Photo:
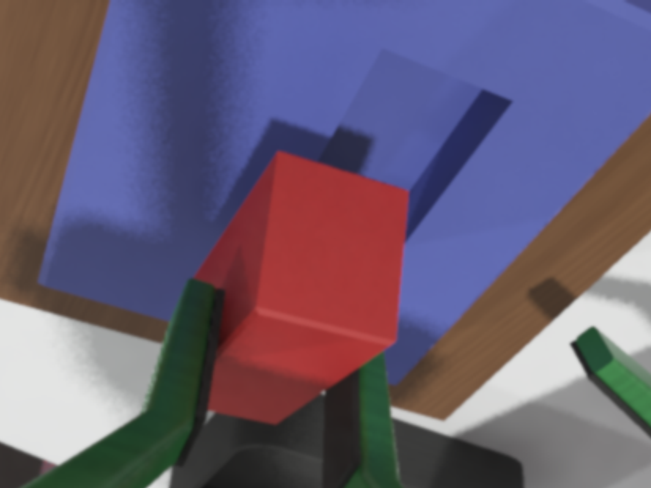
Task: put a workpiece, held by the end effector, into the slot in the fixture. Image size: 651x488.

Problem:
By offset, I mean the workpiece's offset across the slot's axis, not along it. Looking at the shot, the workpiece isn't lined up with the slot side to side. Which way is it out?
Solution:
Left

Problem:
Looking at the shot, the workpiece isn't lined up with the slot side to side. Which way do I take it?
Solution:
Right

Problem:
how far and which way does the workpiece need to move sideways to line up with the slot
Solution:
14.9 mm right

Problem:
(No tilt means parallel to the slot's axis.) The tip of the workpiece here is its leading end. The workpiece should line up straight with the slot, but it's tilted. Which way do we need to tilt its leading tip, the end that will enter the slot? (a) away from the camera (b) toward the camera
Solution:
a

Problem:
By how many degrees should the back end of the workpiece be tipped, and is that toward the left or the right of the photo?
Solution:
2°, toward the right.
